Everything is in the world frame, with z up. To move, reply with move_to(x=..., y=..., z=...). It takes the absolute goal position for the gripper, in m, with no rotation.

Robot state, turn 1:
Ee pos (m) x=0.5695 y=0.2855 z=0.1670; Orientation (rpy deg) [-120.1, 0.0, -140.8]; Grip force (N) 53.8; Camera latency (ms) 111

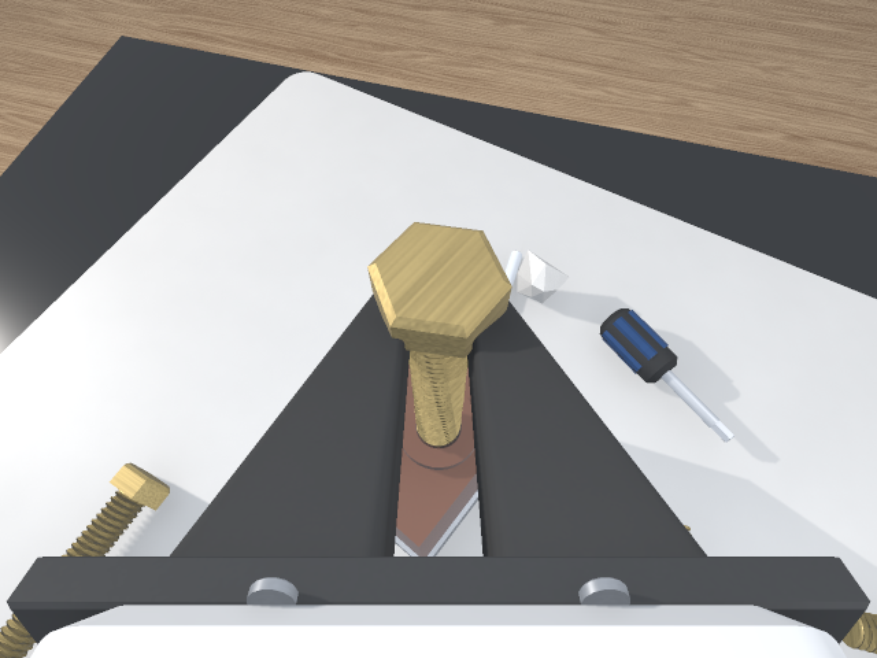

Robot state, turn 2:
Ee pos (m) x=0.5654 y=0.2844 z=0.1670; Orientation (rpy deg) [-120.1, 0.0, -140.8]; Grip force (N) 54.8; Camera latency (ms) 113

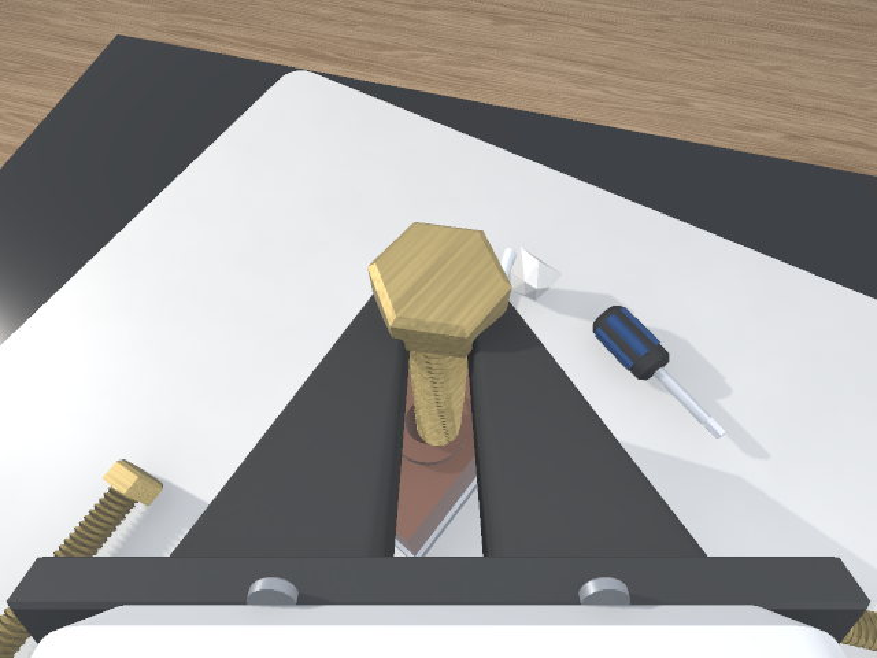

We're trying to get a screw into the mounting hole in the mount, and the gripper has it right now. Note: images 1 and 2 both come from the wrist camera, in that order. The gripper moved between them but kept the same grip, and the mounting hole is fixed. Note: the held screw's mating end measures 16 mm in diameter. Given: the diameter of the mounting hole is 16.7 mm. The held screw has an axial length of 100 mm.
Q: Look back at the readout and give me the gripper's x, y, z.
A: x=0.5654 y=0.2844 z=0.1670
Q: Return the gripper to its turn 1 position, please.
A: move_to(x=0.5695, y=0.2855, z=0.1670)
